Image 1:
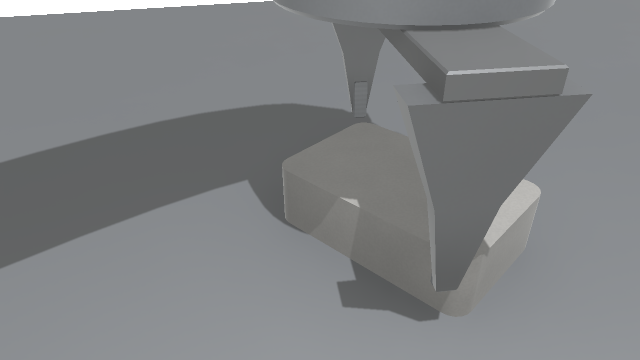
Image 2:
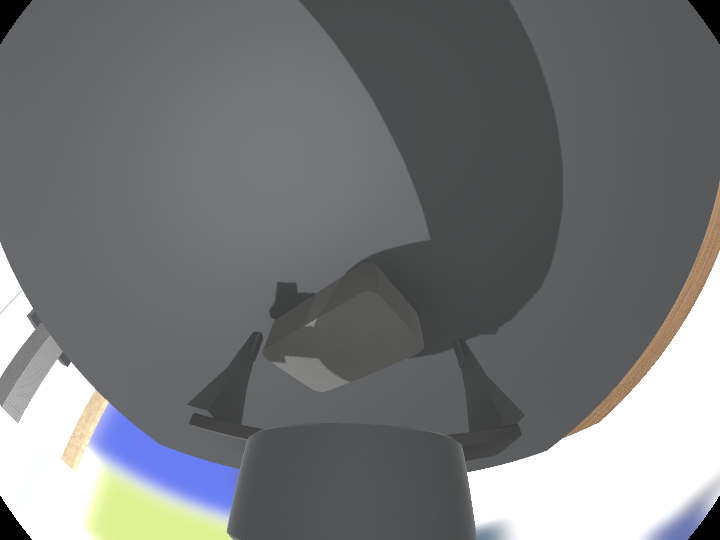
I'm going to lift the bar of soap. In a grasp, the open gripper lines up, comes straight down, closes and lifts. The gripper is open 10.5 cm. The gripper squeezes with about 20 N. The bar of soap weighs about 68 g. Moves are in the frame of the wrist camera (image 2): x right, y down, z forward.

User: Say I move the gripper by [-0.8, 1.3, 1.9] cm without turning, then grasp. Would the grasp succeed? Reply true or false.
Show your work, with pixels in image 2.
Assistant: Open fingertips: [261, 346] and [429, 353]
Their height above the table: 0.7 cm
Way in: clear.
The fingers overlap it by 1.6 cm from their tips.
They meet a corner or a slope.
That's too steep for friction to hold.
Answer: false

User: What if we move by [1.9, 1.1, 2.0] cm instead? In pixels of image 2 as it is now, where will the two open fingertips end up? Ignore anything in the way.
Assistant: [304, 345] and [470, 347]

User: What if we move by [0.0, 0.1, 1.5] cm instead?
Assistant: [271, 330] and [445, 336]
